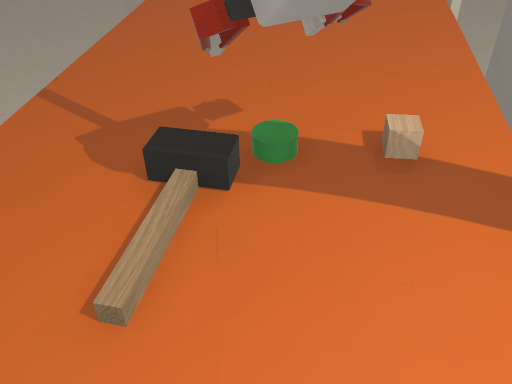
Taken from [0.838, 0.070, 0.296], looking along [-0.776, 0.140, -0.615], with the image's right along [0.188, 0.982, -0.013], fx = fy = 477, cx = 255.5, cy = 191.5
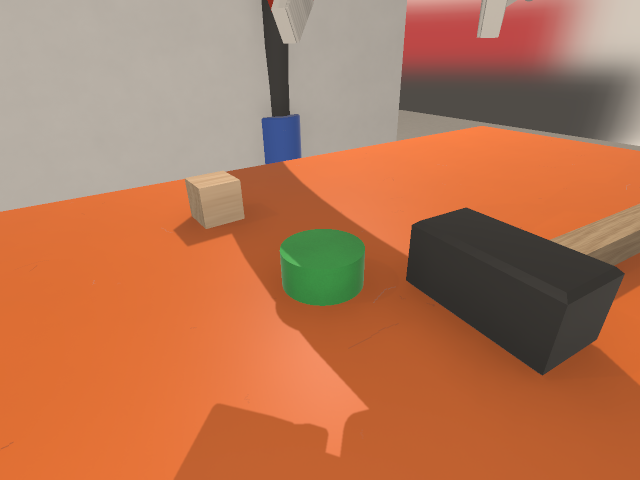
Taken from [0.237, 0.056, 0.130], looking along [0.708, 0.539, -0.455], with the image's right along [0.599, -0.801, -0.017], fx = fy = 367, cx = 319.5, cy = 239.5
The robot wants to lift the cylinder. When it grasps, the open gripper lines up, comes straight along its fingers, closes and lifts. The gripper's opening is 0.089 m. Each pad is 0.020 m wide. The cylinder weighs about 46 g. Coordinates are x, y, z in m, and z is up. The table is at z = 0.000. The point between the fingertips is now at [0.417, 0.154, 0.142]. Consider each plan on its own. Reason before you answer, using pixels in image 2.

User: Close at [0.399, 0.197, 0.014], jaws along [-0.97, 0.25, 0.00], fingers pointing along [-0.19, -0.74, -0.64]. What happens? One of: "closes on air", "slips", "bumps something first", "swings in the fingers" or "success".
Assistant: Open fingertips: [239, 271] and [348, 229]
Their height above the table: 0.014 m
Way in: clear.
The fingers overlap it by 0.008 m from their tips.
They meet a corner or a slope.
That's too steep for friction to hold.
Answer: slips

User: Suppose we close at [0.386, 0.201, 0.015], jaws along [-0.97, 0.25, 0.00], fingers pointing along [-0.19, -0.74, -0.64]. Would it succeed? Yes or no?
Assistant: Open fingertips: [216, 277] and [333, 232]
Their height above the table: 0.015 m
Way in: clear.
The fingers overlap it by 0.007 m from their tips.
They only catch its edge, so the first finger pushes it aside.
Answer: No

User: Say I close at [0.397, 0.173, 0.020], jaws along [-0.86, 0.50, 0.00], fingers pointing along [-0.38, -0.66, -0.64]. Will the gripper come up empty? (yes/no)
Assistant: Open fingertips: [255, 266] and [387, 236]
Their height above the table: 0.020 m
Way in: clear.
The fingers overlap it by 0.018 m from their tips.
Width at the pads: 0.051 m
Once gripped, the pads press on it head-on.
Weight: about 46 g
Center of mass: [322, 264]
The pads can hold that.
Answer: no

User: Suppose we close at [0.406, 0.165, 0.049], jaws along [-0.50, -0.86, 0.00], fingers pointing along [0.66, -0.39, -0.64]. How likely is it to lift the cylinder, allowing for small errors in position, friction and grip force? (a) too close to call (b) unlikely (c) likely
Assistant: Open fingertips: [317, 184] and [387, 236]
Their height above the table: 0.049 m
Way in: clear.
Between the pads: nothing. They close 0.022 m to the side of it.
Answer: b

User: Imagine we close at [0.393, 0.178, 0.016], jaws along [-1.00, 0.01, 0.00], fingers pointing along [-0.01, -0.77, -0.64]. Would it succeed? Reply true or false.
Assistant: Open fingertips: [265, 291] and [355, 232]
Their height above the table: 0.016 m
Way in: clear.
The fingers overlap it by 0.022 m from their tips.
Width at the pads: 0.051 m
Once gripped, the pads press on it head-on.
Weight: about 46 g
Center of mass: [322, 264]
The pads can hold that.
Answer: true
